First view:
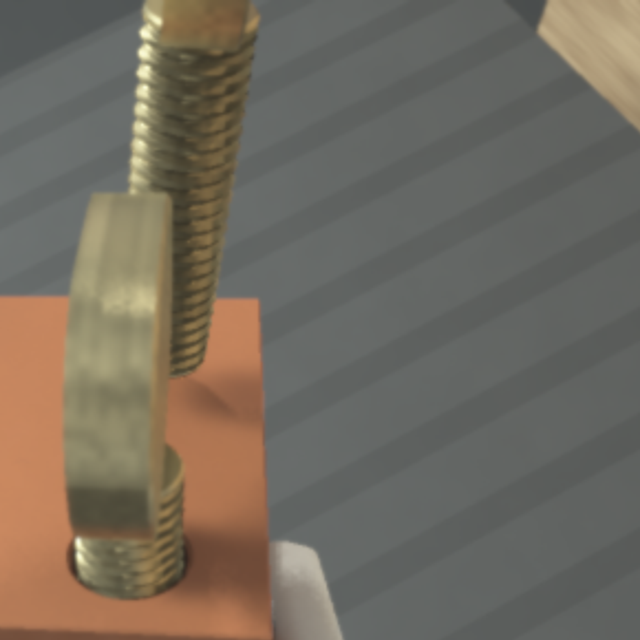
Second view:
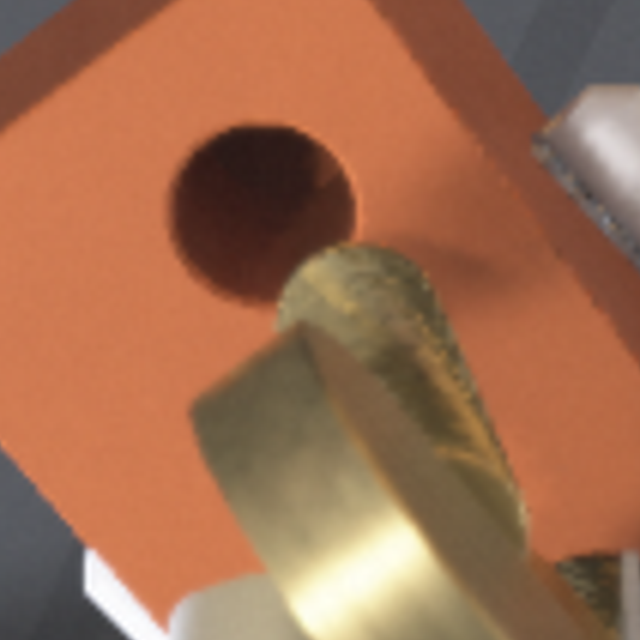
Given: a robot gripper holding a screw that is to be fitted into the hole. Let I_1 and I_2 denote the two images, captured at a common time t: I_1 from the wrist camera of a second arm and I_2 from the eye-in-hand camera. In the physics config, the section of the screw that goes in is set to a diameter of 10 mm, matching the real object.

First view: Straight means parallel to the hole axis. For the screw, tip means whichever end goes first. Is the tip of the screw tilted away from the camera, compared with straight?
Yes
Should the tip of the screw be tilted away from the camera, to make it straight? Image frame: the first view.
No
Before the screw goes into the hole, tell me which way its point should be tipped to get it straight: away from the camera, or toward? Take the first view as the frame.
Toward
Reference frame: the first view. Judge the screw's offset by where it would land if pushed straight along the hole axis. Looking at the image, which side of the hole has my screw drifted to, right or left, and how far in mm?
Right, 1.1 mm
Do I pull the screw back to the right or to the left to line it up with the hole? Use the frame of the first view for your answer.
left
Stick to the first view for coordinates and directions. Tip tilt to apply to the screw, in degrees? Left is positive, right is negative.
-5°
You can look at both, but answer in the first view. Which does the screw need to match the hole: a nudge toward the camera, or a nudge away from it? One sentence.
It needs a nudge away from the camera.
